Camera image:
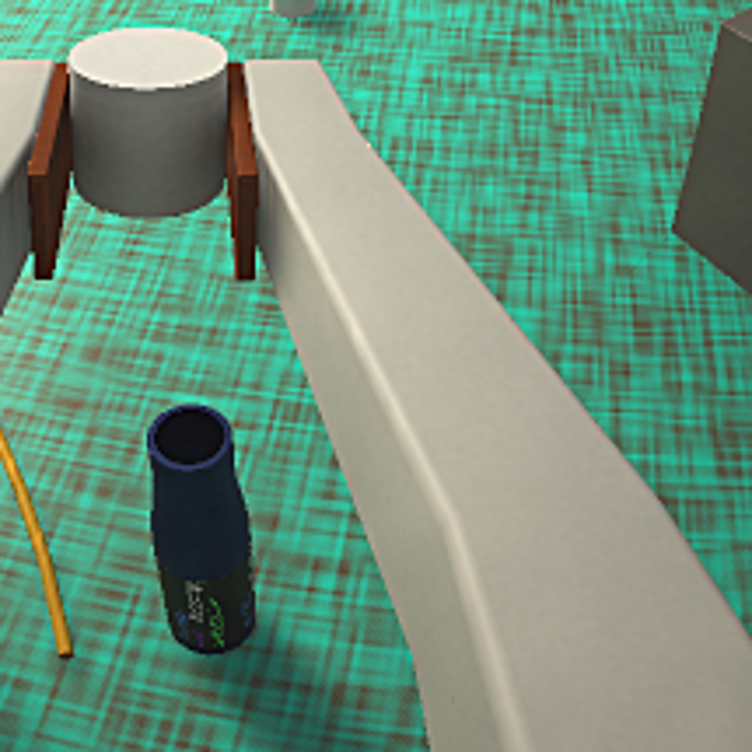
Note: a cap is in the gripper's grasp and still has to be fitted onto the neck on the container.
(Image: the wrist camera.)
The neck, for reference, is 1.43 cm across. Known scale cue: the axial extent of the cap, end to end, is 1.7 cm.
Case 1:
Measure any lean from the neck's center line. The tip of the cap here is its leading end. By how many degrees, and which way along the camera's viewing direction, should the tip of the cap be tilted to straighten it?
11.2° away from the camera
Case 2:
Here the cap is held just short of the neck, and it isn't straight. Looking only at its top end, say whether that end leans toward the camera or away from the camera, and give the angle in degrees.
Away from the camera, 11.2°
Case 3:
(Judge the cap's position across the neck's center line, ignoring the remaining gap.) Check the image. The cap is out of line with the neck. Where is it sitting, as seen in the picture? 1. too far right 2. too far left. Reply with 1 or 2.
2
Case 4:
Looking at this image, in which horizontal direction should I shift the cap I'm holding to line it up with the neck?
To the right.
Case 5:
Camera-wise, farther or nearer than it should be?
Nearer
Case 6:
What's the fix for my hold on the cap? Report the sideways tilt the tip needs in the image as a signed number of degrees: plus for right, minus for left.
5.4°
